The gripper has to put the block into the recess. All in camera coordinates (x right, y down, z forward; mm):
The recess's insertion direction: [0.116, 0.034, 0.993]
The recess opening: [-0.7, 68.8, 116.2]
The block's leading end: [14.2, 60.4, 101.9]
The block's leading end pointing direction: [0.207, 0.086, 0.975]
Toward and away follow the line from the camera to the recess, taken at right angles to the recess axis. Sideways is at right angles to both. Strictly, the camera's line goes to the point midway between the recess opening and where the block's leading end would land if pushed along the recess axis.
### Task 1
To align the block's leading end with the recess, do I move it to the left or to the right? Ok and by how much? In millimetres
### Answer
15.6 mm left
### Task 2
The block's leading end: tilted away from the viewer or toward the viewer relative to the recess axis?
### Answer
away
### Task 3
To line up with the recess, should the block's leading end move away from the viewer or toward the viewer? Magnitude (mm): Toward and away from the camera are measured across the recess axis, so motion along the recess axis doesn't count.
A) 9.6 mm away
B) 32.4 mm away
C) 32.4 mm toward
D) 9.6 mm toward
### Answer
A
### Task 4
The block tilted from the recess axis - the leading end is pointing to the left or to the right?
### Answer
right
